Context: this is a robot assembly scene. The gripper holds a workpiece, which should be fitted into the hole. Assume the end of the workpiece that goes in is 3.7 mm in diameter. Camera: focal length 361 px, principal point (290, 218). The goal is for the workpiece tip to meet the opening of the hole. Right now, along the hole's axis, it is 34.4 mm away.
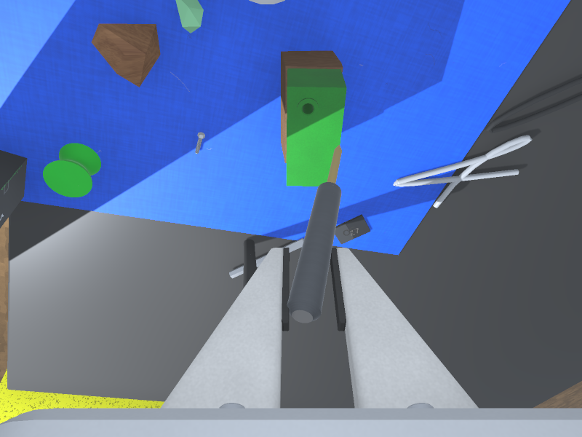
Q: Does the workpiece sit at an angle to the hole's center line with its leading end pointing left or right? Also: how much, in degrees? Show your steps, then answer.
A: Leading end at (339, 145)
50 mm back along its center line: (325, 208)
If it were straight, that would be at (352, 209)
The difference has a component of 26.7 px left
At about 2.63 px/mm, that's 26.7 / 2.63 = 10.2 mm
Its back end leans asin(10.2 / 50) = 12° that way, so its leading end points right
Answer: Right, 12 degrees

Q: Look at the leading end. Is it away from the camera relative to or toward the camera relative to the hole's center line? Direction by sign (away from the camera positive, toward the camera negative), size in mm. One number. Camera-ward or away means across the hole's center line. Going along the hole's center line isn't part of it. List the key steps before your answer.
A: Leading end at (339, 145), hole at (308, 109)
Gap along the axis ≈ 34.4 mm
Pushed straight in, it lands at (333, 115)
Its miss has a component of 10.4 px away from the camera
Scale that way ≈ 1.7 px/mm
Offset = 10.4 / 1.7 = 6.1 mm
Answer: 6.1
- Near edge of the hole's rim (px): (307, 104)
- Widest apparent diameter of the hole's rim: 11 px
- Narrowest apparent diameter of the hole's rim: 11 px
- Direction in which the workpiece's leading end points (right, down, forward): [0.21, -0.64, 0.74]
